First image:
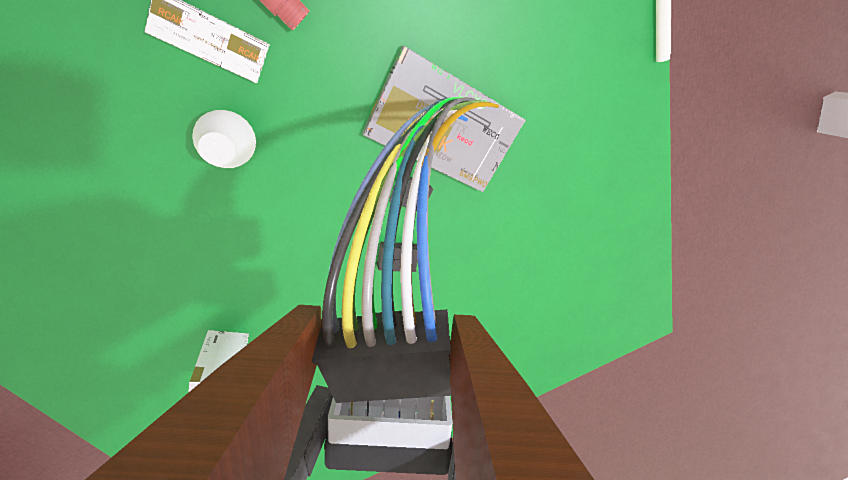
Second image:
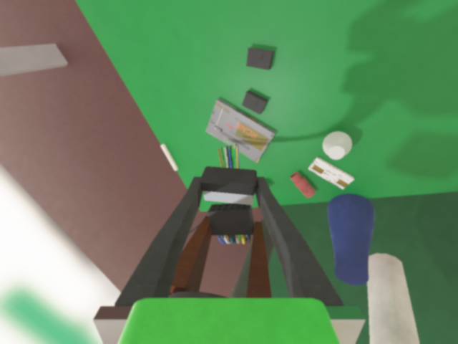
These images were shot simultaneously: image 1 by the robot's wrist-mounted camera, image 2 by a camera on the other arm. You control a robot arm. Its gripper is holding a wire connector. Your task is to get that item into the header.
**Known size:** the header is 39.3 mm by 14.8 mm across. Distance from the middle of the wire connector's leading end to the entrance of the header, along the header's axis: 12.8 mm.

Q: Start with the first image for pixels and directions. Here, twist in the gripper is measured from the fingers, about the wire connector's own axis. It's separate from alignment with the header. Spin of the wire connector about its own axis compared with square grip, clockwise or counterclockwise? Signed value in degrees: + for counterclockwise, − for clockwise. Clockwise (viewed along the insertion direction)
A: +2
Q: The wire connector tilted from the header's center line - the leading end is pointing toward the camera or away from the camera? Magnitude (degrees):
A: away, 17°
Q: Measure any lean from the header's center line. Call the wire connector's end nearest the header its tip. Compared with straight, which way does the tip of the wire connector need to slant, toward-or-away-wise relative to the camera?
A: Toward the camera
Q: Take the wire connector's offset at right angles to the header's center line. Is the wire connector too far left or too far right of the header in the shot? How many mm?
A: Right, 0.6 mm
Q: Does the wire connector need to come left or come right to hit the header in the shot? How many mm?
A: Left, 0.6 mm
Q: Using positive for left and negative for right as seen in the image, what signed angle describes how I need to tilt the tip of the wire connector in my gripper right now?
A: 11°
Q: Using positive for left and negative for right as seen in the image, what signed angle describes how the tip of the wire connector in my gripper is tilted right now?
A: -11°
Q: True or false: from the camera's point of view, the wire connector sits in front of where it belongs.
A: True
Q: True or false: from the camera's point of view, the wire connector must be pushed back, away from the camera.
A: True
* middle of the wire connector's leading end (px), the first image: [395, 379]
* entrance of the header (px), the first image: [392, 401]
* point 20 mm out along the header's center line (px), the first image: [394, 357]
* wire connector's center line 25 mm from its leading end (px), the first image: [382, 335]
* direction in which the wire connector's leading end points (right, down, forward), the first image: [0.11, 0.77, 0.63]
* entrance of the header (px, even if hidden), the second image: [229, 195]
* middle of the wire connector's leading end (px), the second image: [229, 206]
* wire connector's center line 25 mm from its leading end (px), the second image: [233, 229]
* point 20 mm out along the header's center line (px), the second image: [230, 209]
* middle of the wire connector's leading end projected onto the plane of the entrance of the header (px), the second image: [228, 197]
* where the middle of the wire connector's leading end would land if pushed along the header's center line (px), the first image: [393, 407]
